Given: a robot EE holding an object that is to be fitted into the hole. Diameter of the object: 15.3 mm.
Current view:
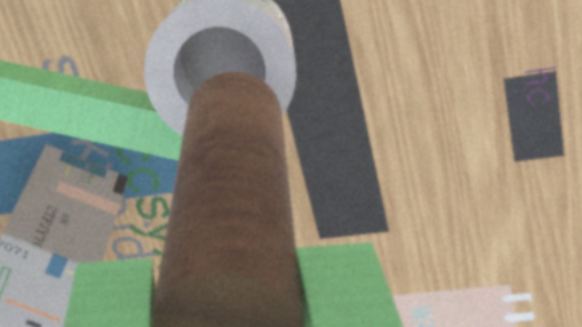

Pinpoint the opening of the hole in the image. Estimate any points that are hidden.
(219, 72)

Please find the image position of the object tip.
(234, 116)

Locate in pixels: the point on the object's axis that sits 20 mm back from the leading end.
(232, 181)

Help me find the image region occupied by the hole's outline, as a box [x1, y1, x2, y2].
[173, 26, 265, 117]

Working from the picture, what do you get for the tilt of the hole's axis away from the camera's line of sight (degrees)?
14

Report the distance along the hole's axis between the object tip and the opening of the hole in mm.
Can't tell exactly from nearly end-on: about 4 to 18 mm. A look from the side would help.

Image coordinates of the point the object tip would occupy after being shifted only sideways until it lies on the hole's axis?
(216, 82)

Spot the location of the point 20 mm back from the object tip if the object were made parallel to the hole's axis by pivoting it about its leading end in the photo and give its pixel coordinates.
(227, 159)

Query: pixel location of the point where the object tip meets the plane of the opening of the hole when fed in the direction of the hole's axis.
(236, 104)

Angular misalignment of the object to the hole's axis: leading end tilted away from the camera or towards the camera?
Towards

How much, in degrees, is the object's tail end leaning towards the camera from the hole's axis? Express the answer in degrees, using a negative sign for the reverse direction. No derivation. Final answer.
-8

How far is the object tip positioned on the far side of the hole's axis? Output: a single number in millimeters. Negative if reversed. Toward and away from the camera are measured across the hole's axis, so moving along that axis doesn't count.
5

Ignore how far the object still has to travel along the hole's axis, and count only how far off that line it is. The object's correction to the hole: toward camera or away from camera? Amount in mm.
Toward camera, 5 mm.

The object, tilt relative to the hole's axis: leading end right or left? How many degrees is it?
4° left
